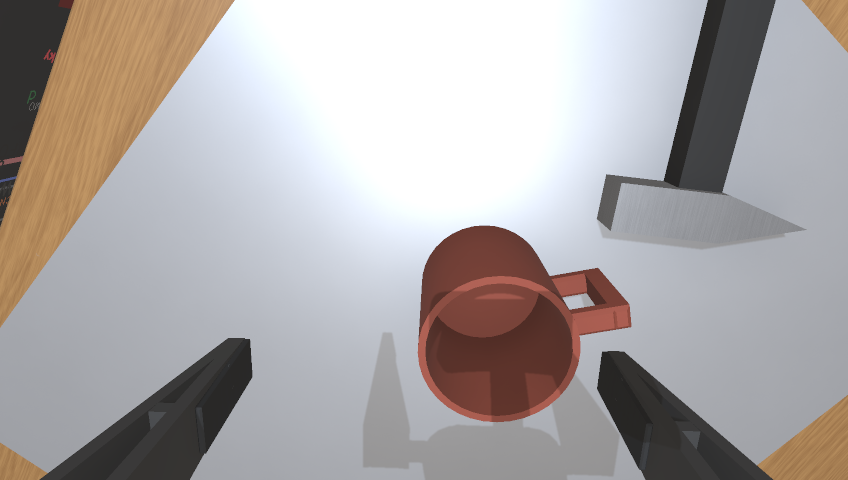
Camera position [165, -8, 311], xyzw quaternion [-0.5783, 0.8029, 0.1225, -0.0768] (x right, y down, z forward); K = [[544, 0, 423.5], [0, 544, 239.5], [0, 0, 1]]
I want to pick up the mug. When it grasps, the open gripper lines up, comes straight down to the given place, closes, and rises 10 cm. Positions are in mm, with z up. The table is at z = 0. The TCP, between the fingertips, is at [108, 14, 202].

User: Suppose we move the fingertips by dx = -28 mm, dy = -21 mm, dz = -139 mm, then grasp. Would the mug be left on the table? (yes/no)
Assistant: yes
